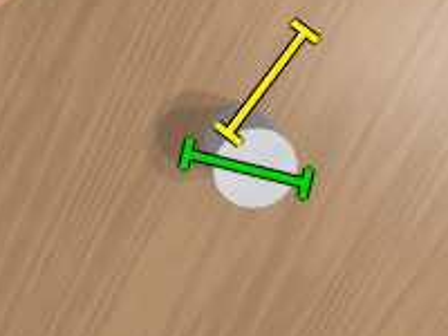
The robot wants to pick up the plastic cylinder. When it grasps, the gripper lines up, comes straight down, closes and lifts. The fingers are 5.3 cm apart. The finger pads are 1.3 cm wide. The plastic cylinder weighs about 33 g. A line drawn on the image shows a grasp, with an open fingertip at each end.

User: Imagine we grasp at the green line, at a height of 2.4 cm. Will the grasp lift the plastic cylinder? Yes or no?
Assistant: Yes
